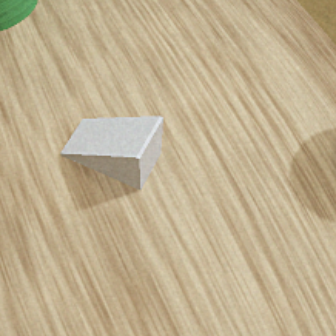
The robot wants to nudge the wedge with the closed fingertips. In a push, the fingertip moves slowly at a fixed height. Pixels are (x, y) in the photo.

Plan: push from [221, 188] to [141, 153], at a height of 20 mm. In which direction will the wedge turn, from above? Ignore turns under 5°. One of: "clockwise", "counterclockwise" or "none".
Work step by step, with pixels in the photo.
In the photo, it goes mostly left.
The center of mass is at [120, 148]. Projected to the push's height, it's at [120, 143].
The push's line passes through the center of mass.
Pushing left, through the center of mass, slides it with almost no turn.
Answer: none
